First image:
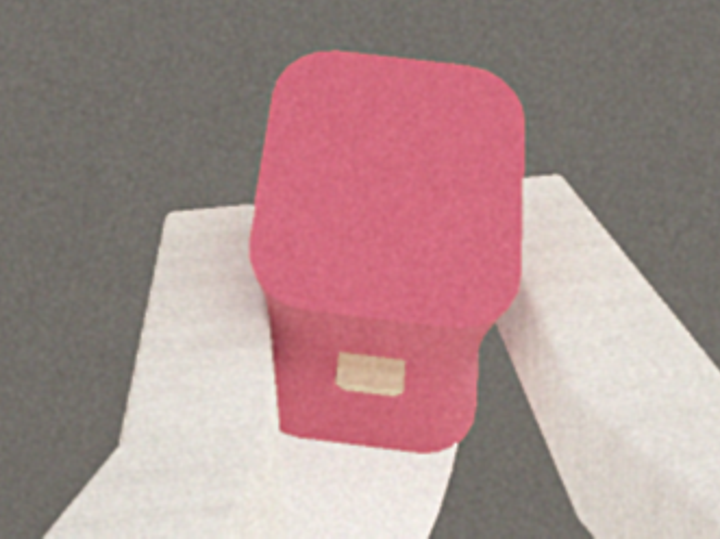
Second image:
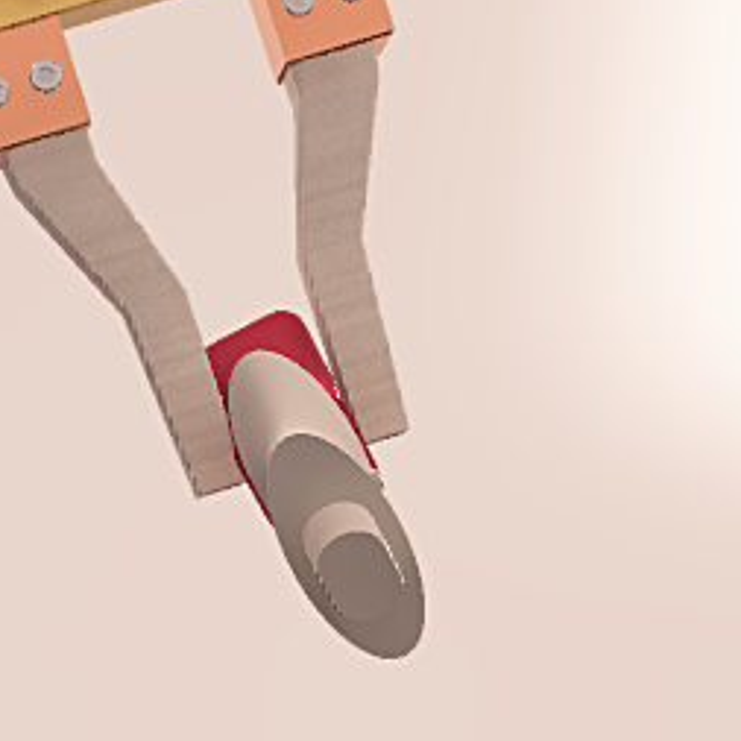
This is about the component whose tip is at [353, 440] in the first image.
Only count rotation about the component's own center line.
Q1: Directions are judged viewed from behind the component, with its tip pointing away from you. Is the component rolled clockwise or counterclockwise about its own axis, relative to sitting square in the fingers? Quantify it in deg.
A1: Clockwise, 13°

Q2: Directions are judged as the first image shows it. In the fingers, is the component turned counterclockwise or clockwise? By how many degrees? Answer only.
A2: Clockwise, 13°

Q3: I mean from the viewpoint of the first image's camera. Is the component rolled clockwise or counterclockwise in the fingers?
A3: Clockwise

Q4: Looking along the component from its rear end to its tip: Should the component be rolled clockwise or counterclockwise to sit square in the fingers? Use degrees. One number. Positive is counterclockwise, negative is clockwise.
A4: 13
